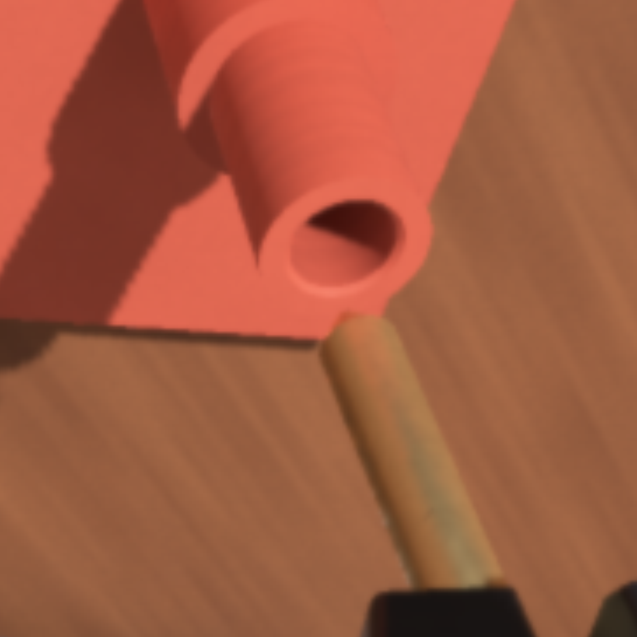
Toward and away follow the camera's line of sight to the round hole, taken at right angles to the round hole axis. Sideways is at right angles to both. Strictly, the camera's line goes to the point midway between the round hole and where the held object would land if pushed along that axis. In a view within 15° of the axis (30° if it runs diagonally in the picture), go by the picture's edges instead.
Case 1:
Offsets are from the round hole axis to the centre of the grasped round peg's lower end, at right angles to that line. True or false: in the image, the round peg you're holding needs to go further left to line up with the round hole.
False

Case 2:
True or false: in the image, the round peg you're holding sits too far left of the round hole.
True

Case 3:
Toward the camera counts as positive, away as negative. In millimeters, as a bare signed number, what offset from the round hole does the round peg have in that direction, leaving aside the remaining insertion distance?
-2

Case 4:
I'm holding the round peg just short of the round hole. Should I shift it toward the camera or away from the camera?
I should shift it toward the camera.

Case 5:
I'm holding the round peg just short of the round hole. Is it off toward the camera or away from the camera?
It's off away from the camera.

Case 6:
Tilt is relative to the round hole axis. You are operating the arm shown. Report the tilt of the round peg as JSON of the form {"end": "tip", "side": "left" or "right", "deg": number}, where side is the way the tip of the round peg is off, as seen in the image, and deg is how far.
{"end": "tip", "side": "left", "deg": 2}
